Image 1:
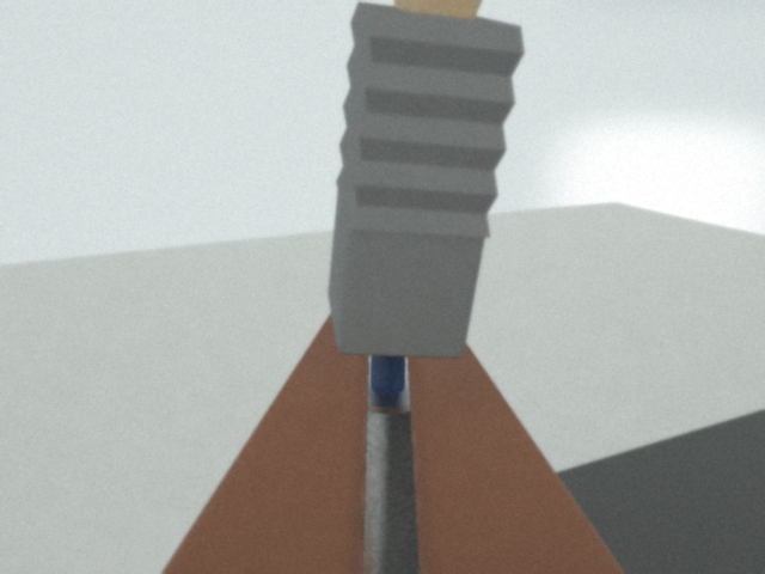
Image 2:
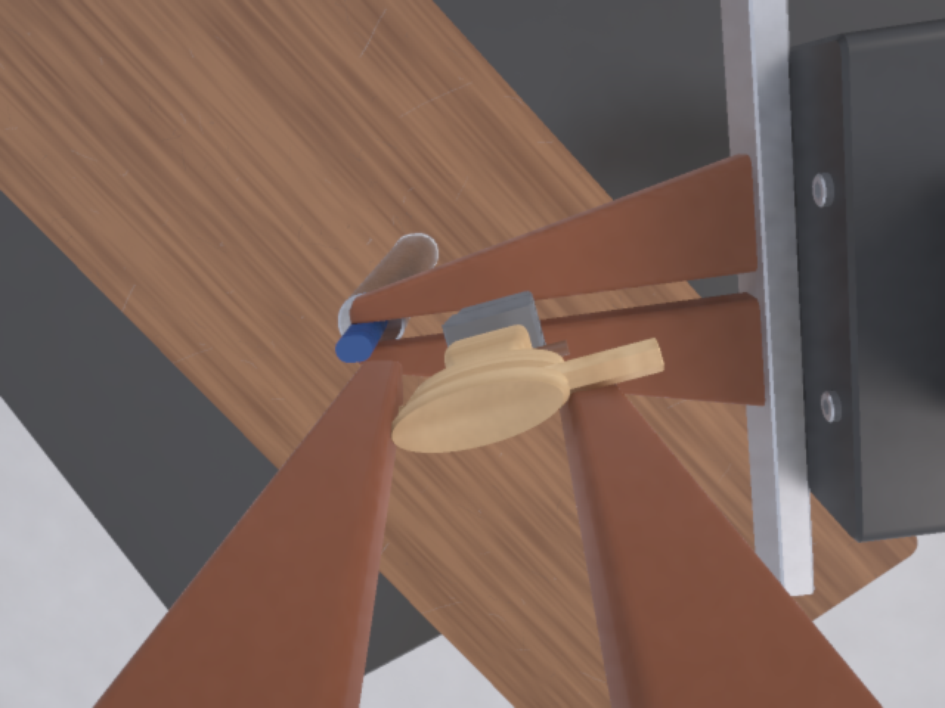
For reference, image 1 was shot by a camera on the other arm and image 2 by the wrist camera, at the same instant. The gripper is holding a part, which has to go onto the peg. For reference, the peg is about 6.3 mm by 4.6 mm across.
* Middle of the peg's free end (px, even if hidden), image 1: [388, 234]
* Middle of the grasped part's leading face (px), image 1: [391, 324]
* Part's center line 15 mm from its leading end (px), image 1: [413, 160]
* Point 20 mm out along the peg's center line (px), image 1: [389, 65]
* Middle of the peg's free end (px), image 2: [353, 349]
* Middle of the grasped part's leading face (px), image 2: [503, 330]
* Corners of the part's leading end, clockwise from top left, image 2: [458, 309], [530, 289], [547, 352], [475, 371]
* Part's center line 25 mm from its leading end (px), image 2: [496, 351]
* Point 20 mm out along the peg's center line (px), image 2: [332, 382]
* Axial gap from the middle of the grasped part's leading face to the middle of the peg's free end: 0.8 mm
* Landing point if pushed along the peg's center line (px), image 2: [503, 329]
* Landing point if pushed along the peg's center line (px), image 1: [391, 332]
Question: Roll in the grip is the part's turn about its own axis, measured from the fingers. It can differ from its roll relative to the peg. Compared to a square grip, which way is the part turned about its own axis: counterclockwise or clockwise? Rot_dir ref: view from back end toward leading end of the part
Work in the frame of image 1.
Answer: Counterclockwise
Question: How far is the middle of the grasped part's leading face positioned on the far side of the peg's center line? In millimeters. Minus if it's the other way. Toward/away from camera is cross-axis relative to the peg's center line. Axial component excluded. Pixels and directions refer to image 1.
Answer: -25.4
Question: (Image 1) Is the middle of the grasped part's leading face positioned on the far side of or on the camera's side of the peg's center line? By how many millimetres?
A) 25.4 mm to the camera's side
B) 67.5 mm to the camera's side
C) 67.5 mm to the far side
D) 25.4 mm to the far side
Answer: A
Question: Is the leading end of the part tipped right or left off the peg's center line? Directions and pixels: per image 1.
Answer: Left
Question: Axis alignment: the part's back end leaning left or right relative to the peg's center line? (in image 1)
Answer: Right
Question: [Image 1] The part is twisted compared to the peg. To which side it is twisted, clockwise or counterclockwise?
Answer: Counterclockwise
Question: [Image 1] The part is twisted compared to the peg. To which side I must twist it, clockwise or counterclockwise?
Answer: Clockwise
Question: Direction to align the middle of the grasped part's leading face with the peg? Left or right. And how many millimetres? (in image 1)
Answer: 0.3 mm left
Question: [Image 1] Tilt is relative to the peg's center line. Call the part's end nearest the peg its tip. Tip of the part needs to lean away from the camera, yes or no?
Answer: Yes
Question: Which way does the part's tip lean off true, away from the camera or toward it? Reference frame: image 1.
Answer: Toward
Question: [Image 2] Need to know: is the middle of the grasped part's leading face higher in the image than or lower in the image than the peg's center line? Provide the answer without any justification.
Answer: Higher
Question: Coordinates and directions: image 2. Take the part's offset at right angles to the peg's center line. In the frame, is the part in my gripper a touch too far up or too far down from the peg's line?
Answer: up
